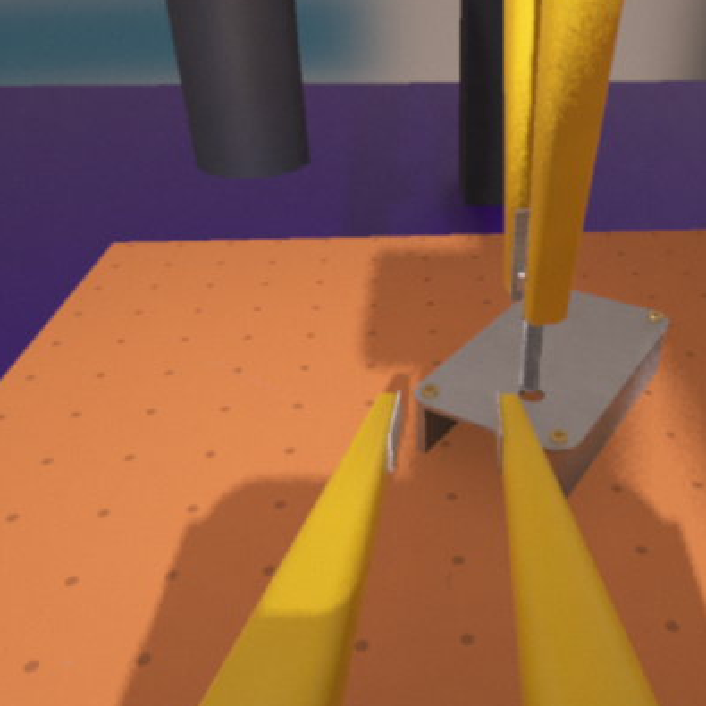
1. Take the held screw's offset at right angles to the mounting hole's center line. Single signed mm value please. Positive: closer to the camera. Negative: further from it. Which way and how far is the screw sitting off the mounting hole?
2.4

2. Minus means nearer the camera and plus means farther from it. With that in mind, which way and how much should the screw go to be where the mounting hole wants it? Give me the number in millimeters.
+2.4 mm

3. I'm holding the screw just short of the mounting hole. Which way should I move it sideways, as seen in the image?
Right.

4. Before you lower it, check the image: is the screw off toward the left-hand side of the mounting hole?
Yes
